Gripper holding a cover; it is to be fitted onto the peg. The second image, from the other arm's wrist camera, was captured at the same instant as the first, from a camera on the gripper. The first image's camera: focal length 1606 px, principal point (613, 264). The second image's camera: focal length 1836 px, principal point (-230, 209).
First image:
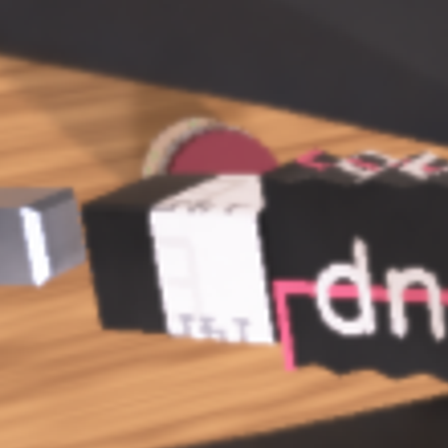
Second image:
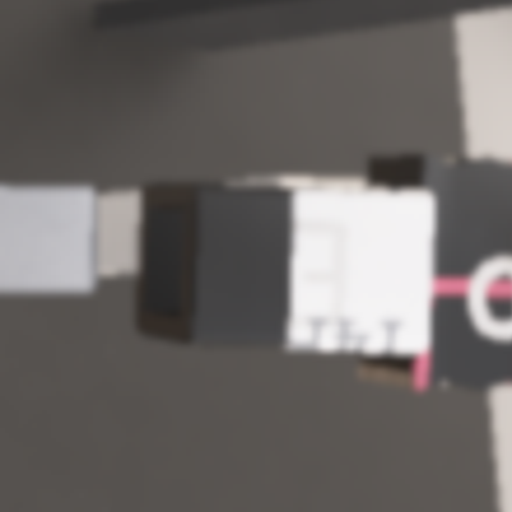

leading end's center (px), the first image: (130, 249)
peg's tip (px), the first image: (62, 235)
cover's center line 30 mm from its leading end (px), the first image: (363, 262)
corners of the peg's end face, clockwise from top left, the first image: (37, 213), (75, 197), (86, 255), (49, 273)
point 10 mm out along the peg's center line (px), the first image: (138, 235)
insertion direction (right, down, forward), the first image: [-0.95, 0.00, 0.31]
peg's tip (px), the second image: (83, 240)
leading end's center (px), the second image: (163, 261)
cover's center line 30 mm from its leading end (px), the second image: (466, 271)
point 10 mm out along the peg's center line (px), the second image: (185, 241)
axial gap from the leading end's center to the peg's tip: 8 mm
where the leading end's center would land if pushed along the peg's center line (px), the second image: (80, 260)
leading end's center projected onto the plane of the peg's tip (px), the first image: (69, 249)
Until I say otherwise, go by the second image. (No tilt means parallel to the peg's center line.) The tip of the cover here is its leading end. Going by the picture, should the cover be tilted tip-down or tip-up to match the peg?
tip-down
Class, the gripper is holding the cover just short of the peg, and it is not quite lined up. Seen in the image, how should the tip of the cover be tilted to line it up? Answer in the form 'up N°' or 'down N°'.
down 1.5°
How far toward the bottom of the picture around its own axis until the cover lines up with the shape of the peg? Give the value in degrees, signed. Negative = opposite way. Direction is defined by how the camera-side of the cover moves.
-1.0
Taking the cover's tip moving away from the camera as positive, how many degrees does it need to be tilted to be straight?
-4.0°
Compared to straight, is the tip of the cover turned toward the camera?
No
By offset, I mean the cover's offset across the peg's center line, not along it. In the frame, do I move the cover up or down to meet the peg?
up
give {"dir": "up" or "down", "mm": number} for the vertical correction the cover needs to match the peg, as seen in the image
{"dir": "up", "mm": 2}
